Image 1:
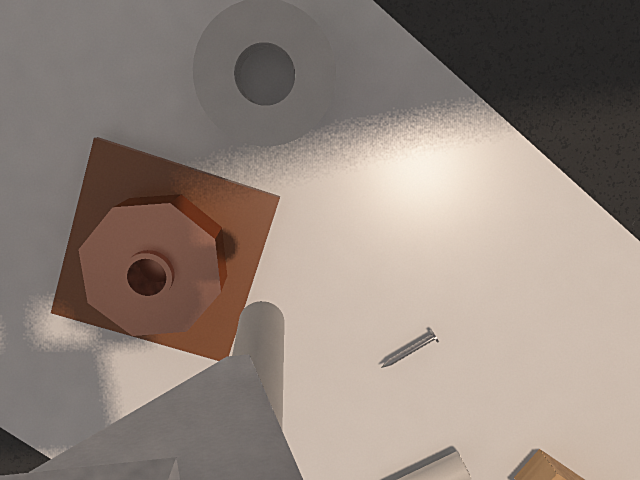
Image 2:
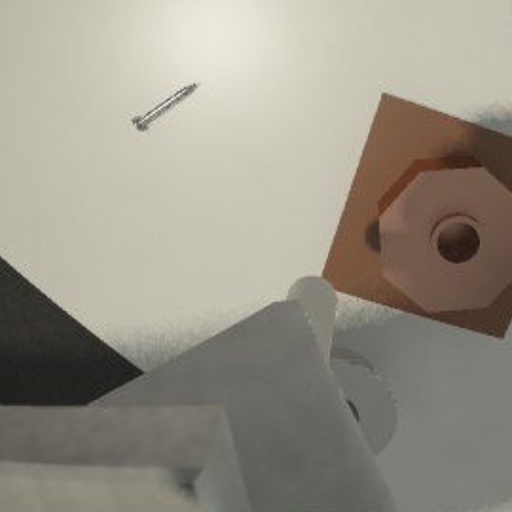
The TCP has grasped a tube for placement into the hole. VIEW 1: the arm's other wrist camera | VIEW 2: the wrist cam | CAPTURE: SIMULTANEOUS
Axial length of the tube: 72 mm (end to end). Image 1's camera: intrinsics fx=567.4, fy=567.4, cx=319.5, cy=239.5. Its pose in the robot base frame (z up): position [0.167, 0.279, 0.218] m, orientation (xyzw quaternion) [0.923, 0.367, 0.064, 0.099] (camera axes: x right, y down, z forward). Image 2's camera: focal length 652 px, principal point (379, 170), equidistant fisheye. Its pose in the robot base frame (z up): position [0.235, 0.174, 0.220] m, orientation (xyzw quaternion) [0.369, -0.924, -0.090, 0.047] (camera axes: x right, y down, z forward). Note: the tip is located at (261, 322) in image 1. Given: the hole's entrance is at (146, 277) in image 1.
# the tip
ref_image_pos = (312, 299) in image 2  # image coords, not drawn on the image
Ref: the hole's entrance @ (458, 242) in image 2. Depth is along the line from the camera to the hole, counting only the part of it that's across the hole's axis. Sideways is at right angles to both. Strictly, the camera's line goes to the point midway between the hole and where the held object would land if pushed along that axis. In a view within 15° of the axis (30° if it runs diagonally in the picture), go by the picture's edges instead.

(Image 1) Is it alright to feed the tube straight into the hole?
Not yet. Tilt the tube's tail end 2 deg left and 3 deg towards the camera, pivoting on its tip. Shift the tube 38.0 mm left and 20.0 mm away from the camera. Then push it straight in.
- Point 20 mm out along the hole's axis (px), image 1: (130, 295)
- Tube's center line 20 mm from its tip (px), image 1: (258, 357)
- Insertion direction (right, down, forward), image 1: [-0.05, -0.23, 0.97]
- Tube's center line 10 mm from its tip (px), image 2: (308, 313)
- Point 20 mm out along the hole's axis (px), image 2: (467, 264)
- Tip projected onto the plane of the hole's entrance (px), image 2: (323, 244)
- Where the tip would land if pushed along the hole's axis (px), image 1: (268, 275)
